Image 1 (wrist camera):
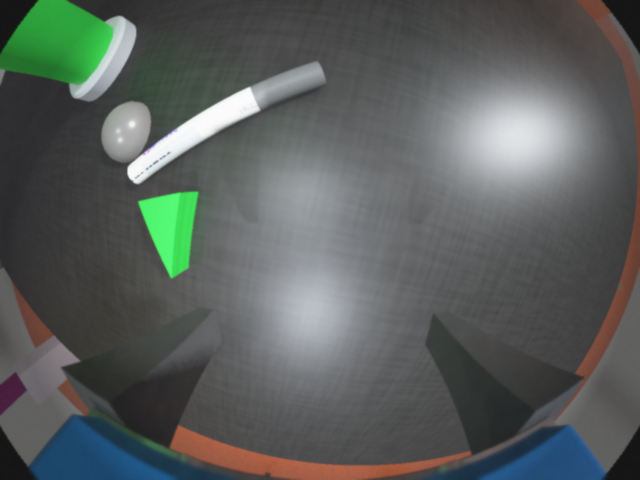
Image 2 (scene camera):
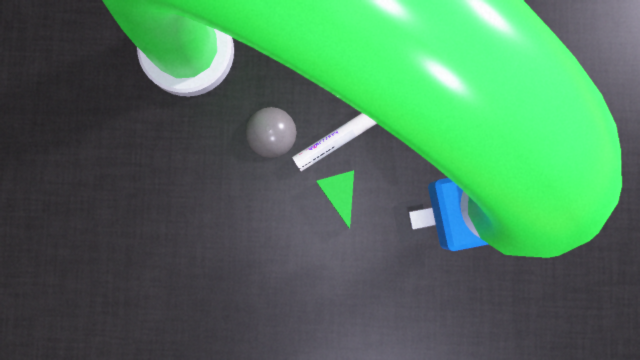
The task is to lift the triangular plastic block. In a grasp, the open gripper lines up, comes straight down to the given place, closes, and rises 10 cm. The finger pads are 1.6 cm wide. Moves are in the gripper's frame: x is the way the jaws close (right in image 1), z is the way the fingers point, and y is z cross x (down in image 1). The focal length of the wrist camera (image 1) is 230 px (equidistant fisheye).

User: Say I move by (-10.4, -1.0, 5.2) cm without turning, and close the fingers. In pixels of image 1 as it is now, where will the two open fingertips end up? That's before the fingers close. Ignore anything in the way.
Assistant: (130, 255) and (223, 261)

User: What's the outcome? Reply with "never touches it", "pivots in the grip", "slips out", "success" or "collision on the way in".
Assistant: success

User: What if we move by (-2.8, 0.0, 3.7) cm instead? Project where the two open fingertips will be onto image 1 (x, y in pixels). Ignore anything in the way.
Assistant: (202, 285) and (352, 292)
